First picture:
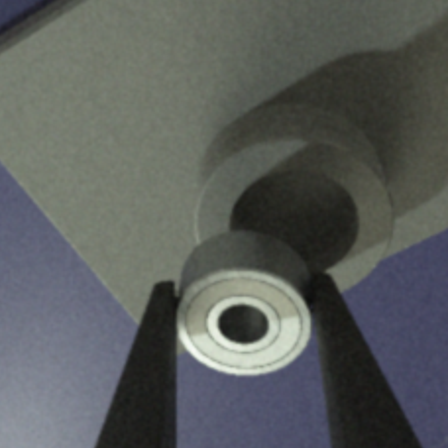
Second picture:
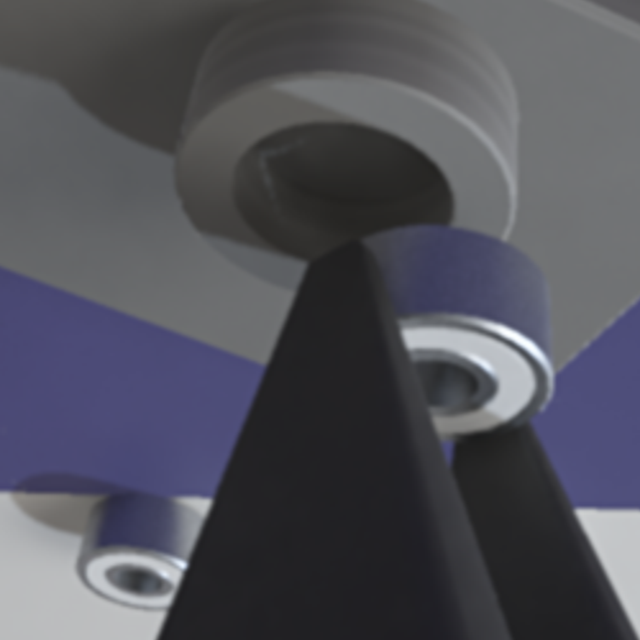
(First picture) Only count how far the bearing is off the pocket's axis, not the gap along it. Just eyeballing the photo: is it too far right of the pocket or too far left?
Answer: It's too far left.

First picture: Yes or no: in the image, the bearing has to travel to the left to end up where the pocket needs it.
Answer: No

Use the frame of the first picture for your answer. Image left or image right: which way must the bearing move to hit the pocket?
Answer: Image right

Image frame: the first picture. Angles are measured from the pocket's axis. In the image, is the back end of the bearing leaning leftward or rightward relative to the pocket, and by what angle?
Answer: Leftward, 3°

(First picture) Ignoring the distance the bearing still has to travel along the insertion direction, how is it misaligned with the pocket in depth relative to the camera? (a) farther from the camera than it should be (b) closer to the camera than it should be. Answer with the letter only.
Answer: a

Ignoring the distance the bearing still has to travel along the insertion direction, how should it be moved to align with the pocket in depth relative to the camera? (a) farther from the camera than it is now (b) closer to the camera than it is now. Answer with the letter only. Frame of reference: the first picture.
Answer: b
